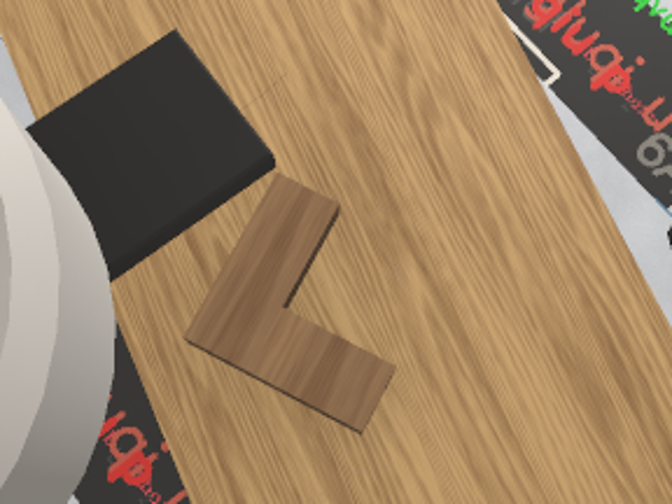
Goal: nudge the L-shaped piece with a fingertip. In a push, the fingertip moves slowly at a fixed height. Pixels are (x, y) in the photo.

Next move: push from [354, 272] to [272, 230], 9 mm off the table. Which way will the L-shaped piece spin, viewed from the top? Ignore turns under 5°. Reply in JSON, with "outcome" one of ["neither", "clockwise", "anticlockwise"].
{"outcome": "anticlockwise"}
